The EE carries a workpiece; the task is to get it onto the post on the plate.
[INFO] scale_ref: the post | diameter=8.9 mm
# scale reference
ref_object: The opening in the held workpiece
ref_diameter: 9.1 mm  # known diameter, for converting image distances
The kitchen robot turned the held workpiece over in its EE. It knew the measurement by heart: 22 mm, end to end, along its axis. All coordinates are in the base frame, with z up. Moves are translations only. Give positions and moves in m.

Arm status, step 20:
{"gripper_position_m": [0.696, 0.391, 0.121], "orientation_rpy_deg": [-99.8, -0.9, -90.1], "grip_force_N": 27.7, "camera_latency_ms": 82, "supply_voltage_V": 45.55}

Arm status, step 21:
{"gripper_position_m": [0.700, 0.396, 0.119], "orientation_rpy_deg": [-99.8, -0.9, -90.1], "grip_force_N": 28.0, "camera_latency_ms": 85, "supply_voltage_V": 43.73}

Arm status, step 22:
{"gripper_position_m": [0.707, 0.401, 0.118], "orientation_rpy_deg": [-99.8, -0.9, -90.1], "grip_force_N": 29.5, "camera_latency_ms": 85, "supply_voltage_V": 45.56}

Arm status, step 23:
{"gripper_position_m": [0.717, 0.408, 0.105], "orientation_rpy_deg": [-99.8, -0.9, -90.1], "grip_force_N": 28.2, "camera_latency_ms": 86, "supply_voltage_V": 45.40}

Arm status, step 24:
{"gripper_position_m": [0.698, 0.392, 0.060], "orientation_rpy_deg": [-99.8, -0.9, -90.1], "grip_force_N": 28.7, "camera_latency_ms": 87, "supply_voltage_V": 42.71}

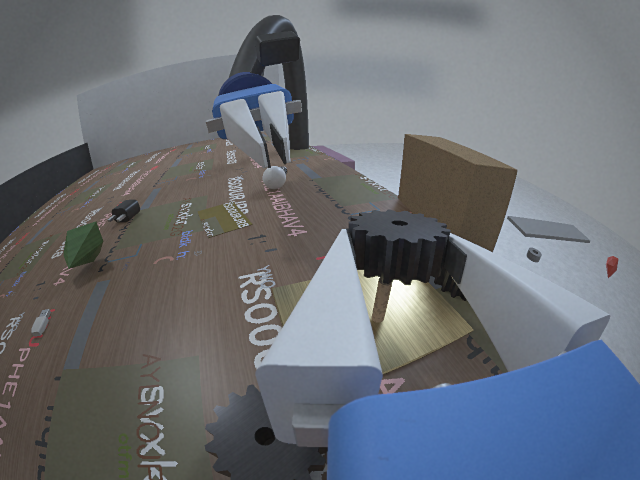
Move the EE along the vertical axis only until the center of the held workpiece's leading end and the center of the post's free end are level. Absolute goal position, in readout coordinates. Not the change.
[0.698, 0.392, 0.043]
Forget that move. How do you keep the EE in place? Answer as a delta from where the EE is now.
[0.000, 0.000, 0.000]
